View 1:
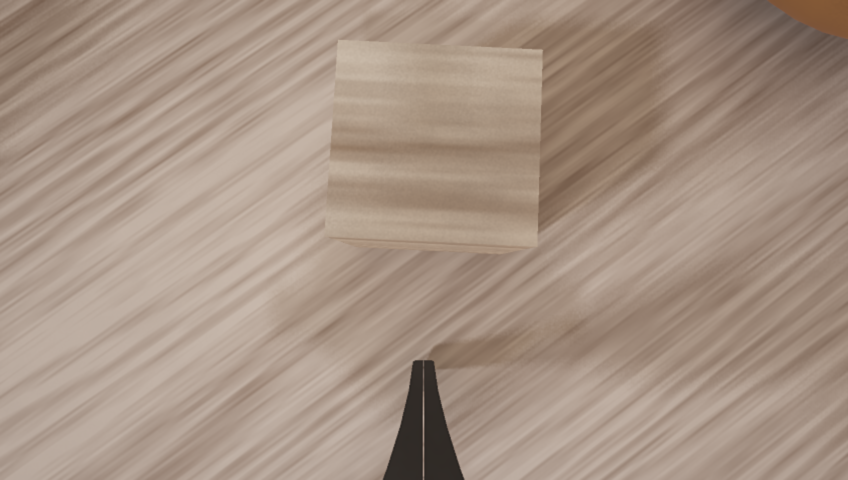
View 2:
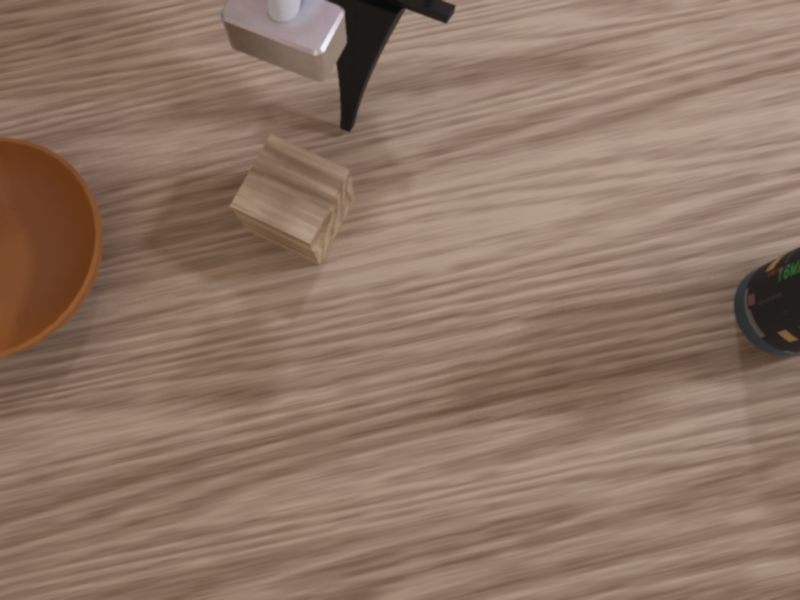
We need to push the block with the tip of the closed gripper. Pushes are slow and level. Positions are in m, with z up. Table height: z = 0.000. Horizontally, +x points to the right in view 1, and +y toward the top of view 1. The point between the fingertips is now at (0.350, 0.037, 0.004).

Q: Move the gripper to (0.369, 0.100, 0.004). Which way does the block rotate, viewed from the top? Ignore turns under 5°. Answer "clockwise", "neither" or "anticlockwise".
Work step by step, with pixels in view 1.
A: The push goes from (423, 366) to (470, 202).
In view 1, it goes mostly up.
The center of mass is at (433, 165). Projected to the push's height, it's at (431, 180).
The push's line passes right of the center of mass.
Pushing up, right of the center of mass, turns it counterclockwise.
Answer: anticlockwise
